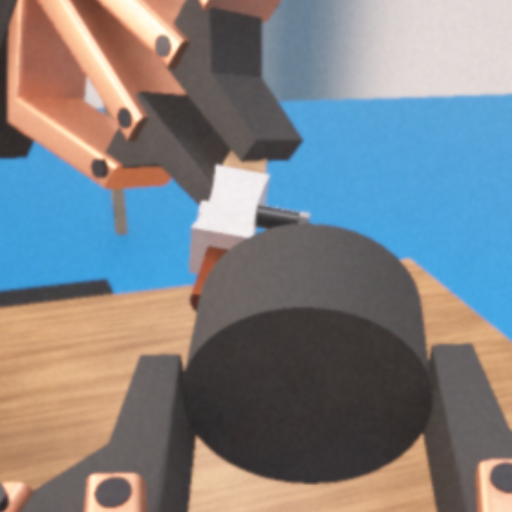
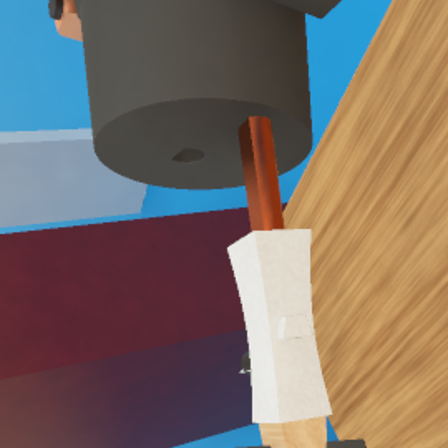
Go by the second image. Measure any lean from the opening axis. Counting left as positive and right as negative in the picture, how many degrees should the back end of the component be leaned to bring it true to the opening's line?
4°

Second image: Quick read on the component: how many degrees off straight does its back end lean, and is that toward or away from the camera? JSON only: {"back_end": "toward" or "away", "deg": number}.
{"back_end": "away", "deg": 5}

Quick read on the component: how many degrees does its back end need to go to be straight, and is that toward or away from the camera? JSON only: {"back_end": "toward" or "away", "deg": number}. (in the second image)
{"back_end": "toward", "deg": 5}

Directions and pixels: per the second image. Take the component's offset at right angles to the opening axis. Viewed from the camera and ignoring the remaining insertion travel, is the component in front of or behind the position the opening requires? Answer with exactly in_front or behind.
in_front

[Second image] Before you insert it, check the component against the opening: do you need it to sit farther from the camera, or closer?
Farther

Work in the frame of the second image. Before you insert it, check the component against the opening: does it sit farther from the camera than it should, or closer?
Closer

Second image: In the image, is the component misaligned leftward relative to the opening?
No

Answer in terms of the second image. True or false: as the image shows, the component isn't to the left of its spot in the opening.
True

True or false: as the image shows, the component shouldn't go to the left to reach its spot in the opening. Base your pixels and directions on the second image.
False
